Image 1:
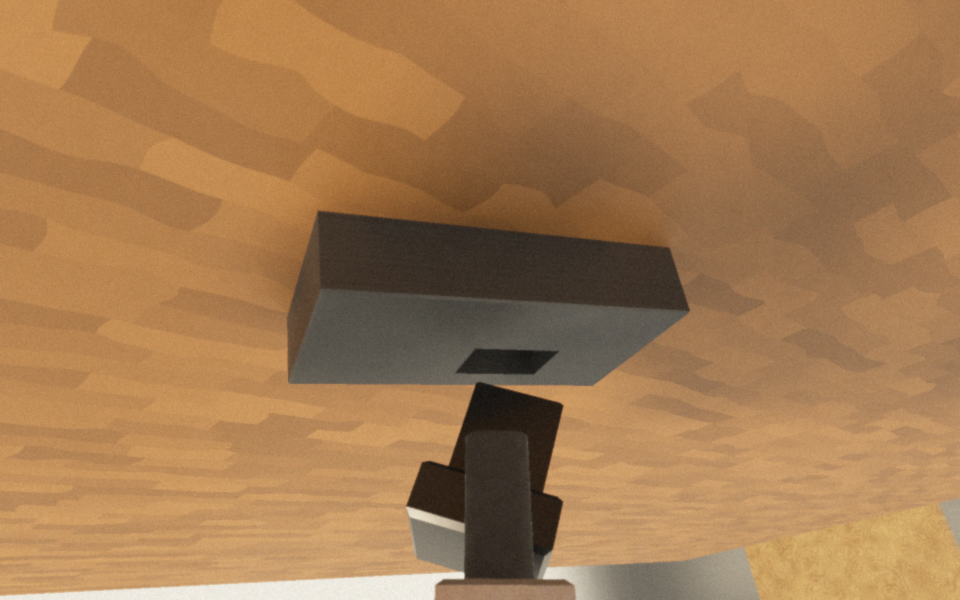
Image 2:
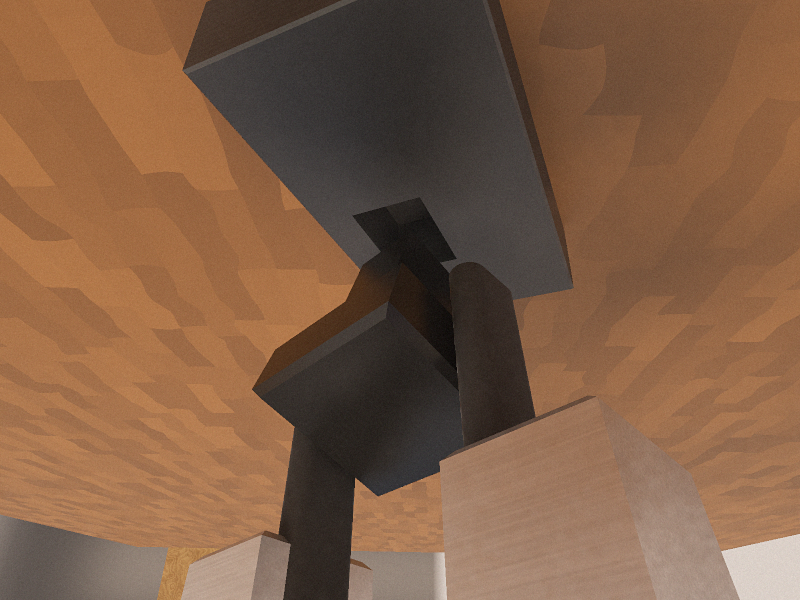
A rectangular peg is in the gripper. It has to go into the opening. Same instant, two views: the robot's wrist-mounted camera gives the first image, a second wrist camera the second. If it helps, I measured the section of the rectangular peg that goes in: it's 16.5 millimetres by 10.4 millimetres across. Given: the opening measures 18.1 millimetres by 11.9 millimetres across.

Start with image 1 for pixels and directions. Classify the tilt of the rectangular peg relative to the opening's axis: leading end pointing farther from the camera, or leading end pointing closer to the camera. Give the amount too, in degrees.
farther, 13 degrees
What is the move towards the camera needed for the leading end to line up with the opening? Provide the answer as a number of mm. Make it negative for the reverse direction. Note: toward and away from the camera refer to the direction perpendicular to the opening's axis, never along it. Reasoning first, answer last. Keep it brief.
Image 1: leading end at (518, 403), opening at (506, 362)
Image 2: leading end at (421, 282), opening at (407, 238)
Let g be the gap along the axis, d the offset away from image 1's camera, and s the offset to the right in image 1
s ≈ 0.9 mm
In image 1 it looks 8.1 mm out along the axis: 0.93 g + 0.37 d = 8.1
In image 2 it looks 2.4 mm across the axis (right is positive): -0.63 d + 0.78 s = 2.4
Solving: g = 9.8 mm, d = -2.7 mm
Final answer: -2.7
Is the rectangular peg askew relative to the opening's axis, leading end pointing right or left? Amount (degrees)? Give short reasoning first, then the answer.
Leading end at (518, 403)
10 mm back along its center line: (505, 450)
If it were straight, that would be at (527, 455)
The difference has a component of 21.2 px left
At about 5.49 px/mm, that's 21.2 / 5.49 = 3.9 mm
Its tail end leans asin(3.9 / 10) = 23° that way, so its leading end points right
Final answer: right, 23 degrees
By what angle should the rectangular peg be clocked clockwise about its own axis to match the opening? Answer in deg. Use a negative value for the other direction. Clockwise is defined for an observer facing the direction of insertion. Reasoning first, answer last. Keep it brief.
Across its leading end, its midline runs from (480, 393) to (557, 413)
Matched to the opening, that would run from (483, 387) to (553, 419)
So it's rolled about 21° counterclockwise
Final answer: 21
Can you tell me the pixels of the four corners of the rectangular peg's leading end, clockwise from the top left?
(481, 382), (560, 402), (554, 424), (480, 405)
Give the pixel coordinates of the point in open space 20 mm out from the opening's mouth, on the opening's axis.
(523, 460)
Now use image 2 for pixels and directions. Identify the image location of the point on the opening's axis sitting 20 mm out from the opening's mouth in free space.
(405, 343)
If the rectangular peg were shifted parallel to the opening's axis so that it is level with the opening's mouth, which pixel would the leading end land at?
(421, 233)
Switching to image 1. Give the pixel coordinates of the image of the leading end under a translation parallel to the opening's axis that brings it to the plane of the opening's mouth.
(510, 356)
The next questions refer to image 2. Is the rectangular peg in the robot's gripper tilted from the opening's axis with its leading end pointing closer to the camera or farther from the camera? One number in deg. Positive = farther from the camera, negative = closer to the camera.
25
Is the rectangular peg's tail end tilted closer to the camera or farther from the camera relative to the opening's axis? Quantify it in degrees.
closer, 25 degrees
